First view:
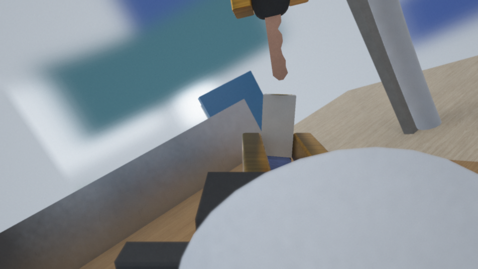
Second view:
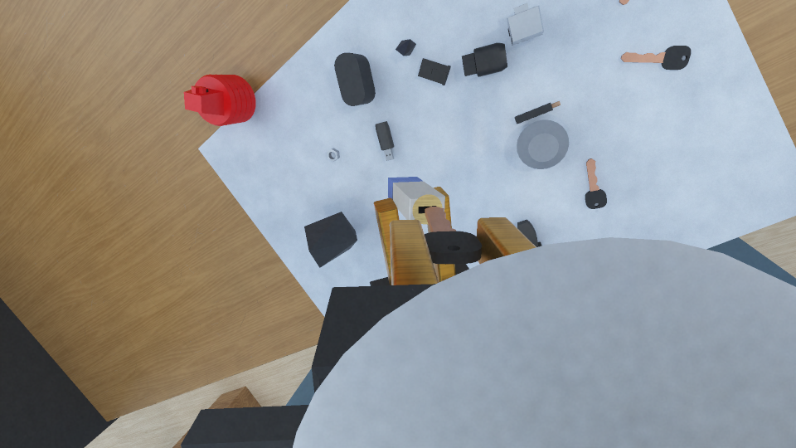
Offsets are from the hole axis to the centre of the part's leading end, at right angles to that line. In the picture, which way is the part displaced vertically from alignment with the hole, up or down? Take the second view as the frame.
Up

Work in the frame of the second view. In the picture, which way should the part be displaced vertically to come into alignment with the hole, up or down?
Down

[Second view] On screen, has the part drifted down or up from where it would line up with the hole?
Up

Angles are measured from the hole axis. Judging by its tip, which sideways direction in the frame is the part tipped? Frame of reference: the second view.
Right

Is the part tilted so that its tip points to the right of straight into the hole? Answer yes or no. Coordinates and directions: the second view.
yes

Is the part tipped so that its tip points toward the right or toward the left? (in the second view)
Its tip points toward the right.
